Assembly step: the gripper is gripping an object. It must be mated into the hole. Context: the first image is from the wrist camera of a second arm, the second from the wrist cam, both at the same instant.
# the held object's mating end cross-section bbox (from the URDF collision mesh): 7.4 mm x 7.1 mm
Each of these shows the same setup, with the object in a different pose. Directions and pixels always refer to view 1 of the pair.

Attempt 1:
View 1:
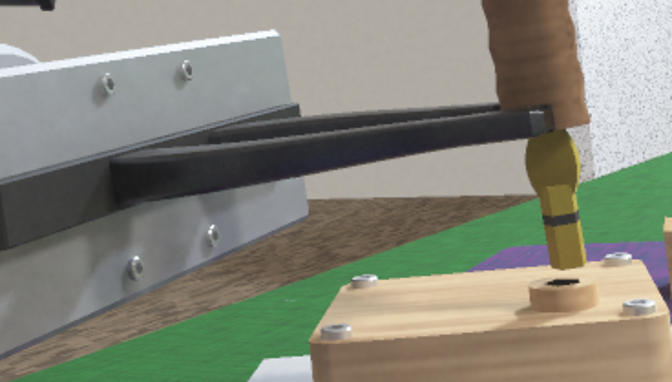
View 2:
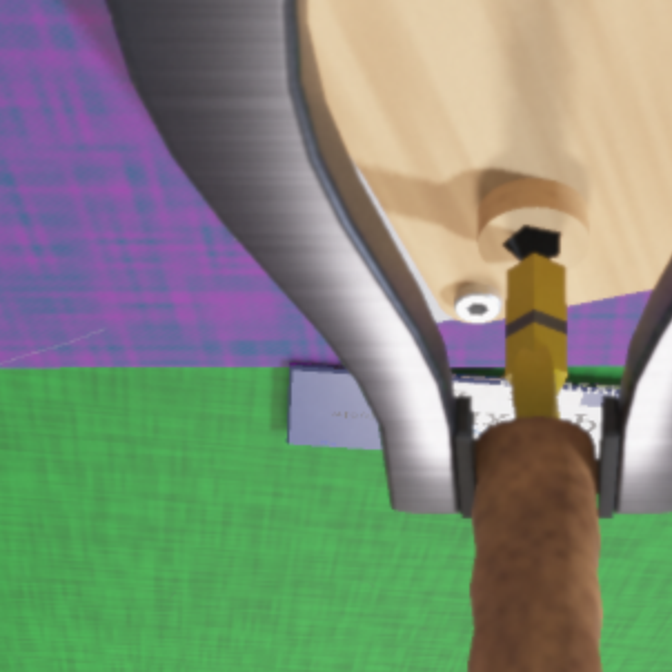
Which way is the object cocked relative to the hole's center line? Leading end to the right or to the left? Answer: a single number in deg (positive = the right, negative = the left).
3
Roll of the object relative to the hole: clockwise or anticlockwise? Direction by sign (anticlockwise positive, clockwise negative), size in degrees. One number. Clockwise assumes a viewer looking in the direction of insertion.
-11
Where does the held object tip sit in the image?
x=570, y=266
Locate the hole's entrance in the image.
x=562, y=282
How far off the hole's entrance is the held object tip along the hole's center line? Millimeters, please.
3 mm

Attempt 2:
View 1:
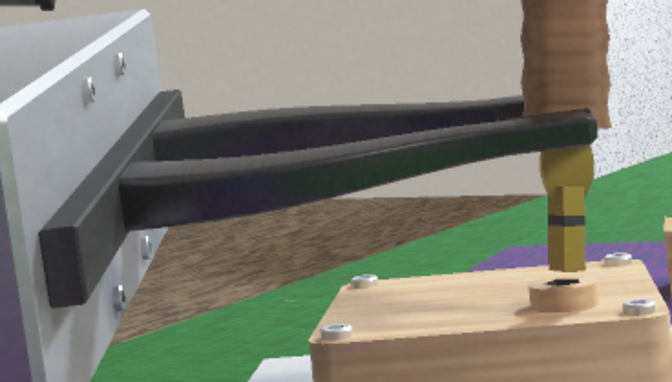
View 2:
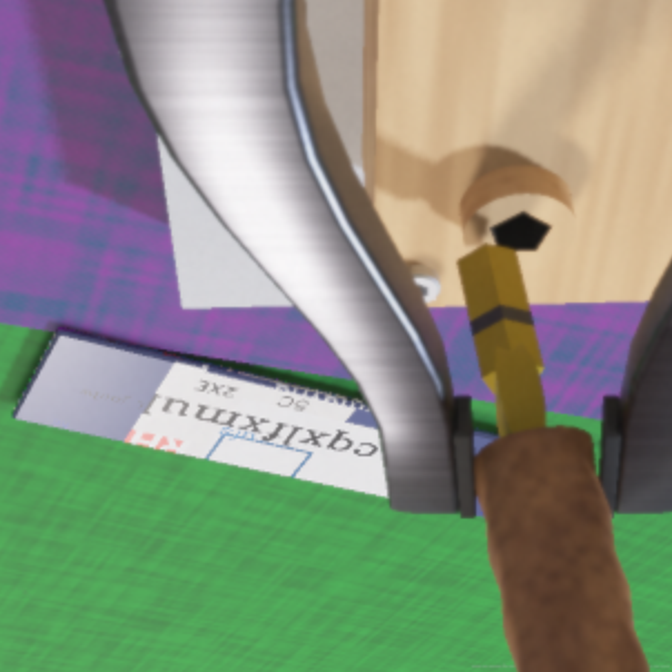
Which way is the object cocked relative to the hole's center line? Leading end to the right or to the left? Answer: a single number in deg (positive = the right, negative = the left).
-6
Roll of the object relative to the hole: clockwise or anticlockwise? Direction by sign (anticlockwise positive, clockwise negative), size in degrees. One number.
6
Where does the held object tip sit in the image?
x=568, y=270
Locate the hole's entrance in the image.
x=562, y=282
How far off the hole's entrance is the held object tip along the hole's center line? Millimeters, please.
3 mm

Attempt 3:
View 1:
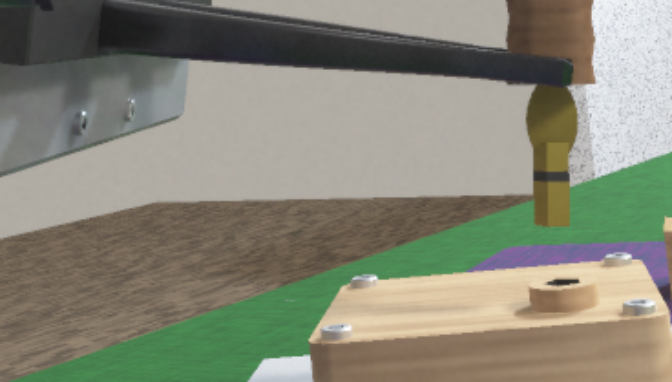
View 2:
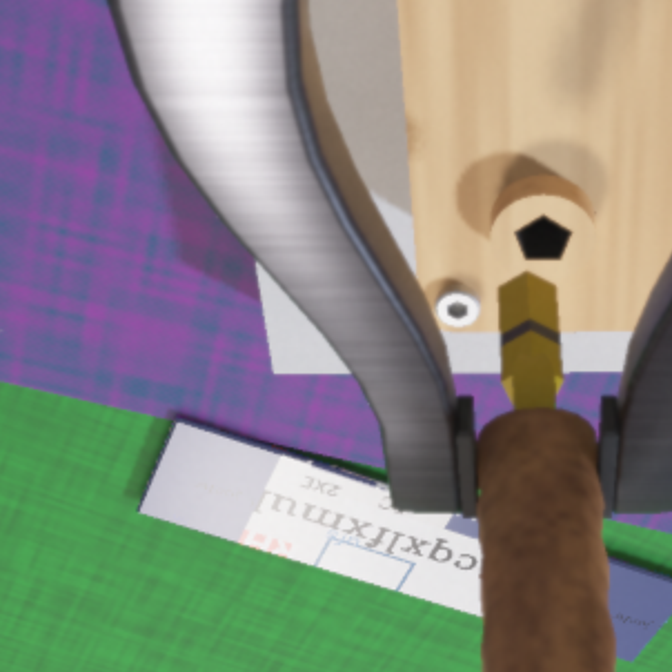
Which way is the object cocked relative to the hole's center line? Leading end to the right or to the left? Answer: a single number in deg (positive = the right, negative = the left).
-5
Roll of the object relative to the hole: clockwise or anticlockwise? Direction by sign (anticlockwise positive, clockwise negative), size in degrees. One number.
0
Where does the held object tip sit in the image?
x=553, y=225
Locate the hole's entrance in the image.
x=562, y=282
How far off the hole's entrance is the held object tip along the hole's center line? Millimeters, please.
12 mm
